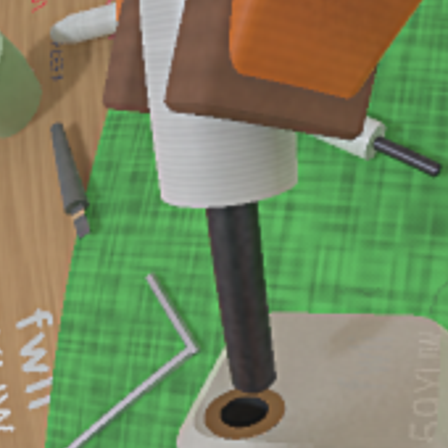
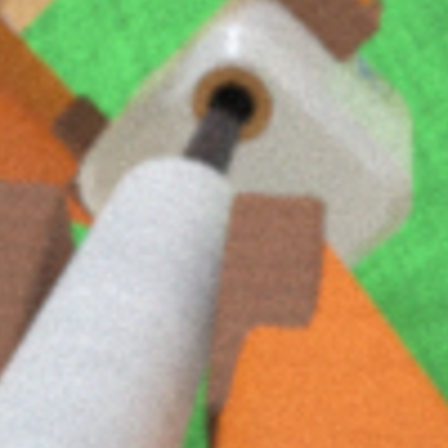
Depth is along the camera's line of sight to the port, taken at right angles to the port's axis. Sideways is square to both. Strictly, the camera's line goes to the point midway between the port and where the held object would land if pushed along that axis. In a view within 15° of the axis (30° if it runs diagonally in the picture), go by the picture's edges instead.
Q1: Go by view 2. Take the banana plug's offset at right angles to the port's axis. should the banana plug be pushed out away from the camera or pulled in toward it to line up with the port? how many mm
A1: pulled in toward the camera, 1 mm

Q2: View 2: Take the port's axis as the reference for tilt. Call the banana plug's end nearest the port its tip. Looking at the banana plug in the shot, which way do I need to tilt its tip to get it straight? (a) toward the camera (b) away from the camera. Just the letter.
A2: b

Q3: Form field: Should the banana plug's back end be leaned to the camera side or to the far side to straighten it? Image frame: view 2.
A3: The back end should be leaned 2° to the camera side.
